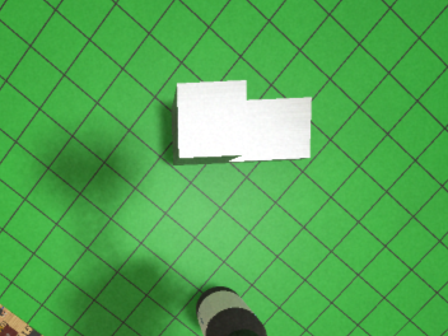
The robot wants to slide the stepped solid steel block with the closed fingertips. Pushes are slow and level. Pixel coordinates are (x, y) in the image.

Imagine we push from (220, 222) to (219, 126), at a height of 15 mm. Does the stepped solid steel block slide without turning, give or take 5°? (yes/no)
yes
